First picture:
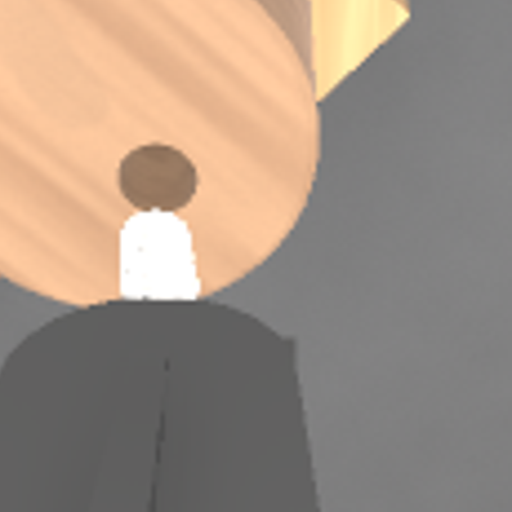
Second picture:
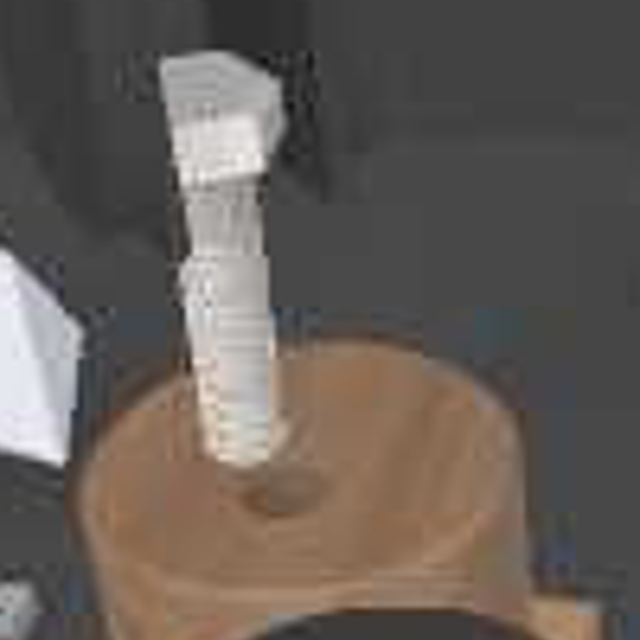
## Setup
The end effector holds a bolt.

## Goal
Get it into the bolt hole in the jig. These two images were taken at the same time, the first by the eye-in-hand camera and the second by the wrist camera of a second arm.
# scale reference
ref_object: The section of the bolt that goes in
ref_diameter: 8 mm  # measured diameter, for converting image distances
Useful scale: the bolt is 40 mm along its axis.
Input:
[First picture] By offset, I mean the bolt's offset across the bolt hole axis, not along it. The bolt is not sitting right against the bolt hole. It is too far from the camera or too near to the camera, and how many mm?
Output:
Too far from the camera, by 3 mm.
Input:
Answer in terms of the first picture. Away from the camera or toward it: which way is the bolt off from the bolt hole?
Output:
away
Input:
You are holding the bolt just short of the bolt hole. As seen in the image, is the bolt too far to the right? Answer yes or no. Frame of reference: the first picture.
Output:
Yes
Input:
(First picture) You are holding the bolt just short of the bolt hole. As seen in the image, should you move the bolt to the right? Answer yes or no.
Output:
No
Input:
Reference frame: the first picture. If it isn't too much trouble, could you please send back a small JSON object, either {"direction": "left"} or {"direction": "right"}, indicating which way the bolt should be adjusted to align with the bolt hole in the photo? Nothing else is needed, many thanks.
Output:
{"direction": "left"}
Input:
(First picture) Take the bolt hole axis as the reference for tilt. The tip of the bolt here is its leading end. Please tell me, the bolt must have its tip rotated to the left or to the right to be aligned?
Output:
To the right.
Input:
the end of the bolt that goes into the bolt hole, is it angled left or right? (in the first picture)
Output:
left
